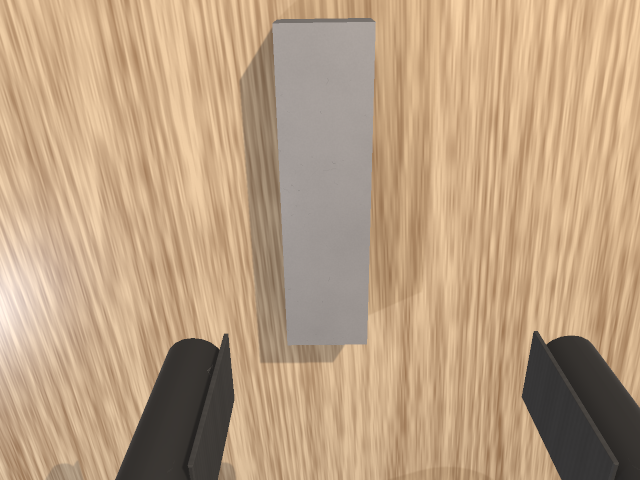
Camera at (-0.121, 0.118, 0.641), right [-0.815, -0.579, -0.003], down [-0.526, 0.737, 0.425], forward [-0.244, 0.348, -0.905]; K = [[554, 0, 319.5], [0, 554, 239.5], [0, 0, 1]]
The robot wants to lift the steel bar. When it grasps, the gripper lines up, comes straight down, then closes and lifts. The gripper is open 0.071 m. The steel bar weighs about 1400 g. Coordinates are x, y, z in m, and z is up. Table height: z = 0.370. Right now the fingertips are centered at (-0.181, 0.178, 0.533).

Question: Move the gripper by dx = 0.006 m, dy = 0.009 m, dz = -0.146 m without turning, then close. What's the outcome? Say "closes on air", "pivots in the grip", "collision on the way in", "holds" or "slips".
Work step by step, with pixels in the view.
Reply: Open fingertips: (256, 182) and (404, 181)
Their height above the table: 0.017 m
Way in: clear.
The fingers overlap it by 0.009 m from their tips.
Width at the pads: 0.042 m
Once gripped, the pads press on it head-on.
Weight: about 1400 g
Center of mass: (325, 195), 0.008 m horizontally from the middle of where it's gripped
The pads can hold that.
Answer: holds
